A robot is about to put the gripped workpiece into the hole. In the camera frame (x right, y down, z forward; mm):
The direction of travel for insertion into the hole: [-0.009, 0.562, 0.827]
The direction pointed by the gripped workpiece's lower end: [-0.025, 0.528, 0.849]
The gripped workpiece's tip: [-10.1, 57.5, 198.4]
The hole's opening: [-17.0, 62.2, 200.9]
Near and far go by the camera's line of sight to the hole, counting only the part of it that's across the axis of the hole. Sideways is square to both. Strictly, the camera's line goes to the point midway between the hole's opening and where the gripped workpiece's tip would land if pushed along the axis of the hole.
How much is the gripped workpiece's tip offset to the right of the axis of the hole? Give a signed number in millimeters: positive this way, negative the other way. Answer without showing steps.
7.2

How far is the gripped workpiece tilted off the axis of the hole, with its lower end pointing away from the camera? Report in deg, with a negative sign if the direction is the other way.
2.4

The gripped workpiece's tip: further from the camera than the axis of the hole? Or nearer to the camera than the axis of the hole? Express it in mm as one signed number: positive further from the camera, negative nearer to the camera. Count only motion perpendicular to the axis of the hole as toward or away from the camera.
1.2

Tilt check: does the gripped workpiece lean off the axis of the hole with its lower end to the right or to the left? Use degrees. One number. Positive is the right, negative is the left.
-0.5
